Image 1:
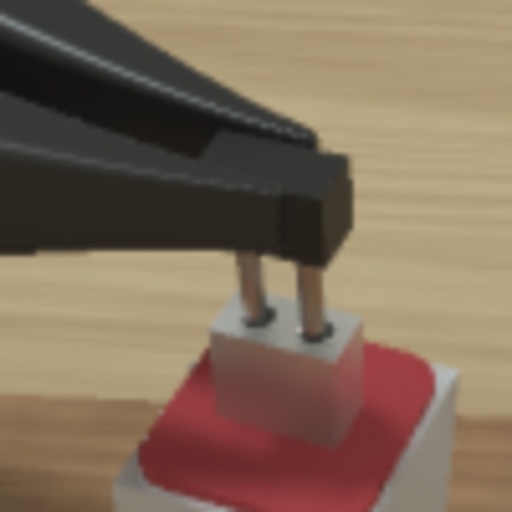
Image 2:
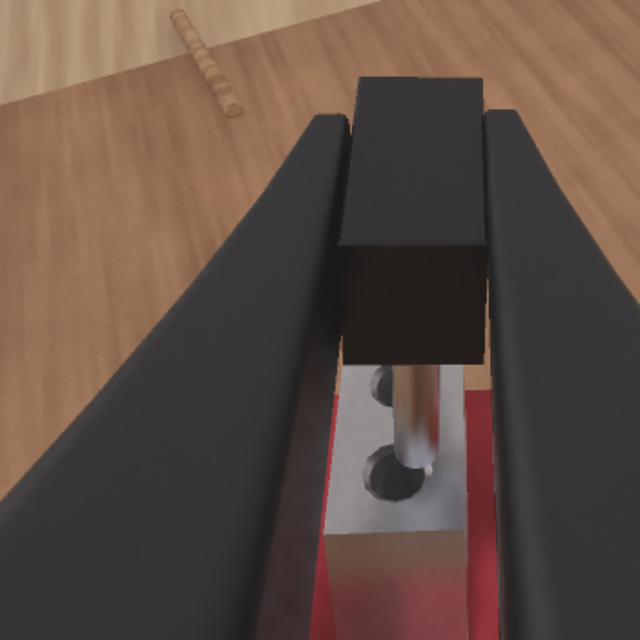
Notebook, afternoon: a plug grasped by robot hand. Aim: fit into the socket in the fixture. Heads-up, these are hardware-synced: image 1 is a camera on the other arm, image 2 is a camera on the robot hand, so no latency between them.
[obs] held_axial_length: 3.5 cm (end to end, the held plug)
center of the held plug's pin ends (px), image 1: [283, 319]
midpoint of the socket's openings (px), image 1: [286, 323]
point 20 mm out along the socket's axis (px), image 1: [282, 237]
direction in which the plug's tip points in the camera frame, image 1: [0.07, 0.64, 0.76]
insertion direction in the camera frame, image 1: [0.03, 0.66, 0.75]
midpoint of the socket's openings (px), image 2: [399, 425]
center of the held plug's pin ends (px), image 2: [418, 402]
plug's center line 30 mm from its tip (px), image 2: [417, 193]
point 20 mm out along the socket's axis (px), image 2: [390, 291]
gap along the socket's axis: 2.8 mm
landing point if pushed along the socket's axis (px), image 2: [419, 420]
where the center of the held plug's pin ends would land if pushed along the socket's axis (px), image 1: [284, 330]
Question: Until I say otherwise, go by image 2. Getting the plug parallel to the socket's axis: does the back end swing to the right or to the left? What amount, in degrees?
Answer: left, 2 deg
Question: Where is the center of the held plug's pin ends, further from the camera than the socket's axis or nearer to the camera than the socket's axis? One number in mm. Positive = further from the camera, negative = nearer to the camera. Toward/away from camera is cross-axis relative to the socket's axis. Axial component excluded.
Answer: +0.4
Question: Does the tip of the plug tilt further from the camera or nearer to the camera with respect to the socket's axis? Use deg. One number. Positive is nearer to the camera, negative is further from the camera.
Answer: -1
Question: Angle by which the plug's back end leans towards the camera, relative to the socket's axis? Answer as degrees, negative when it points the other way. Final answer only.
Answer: +1
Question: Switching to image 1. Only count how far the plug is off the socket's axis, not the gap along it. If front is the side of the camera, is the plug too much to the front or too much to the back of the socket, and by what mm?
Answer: Too much to the front, 2.2 mm.
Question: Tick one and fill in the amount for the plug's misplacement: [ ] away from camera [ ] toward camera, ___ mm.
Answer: Toward camera, 2.2 mm
